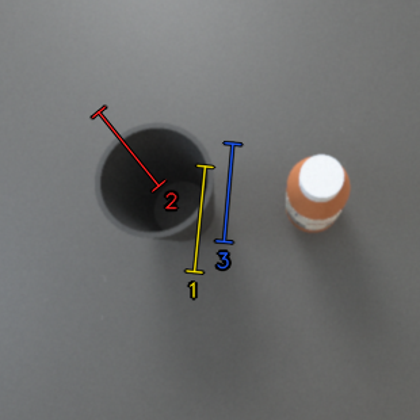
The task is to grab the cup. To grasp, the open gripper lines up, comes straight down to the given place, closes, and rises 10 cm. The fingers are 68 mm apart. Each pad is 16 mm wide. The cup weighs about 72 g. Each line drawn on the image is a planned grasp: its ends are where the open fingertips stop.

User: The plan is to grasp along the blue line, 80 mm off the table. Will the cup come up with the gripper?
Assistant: No
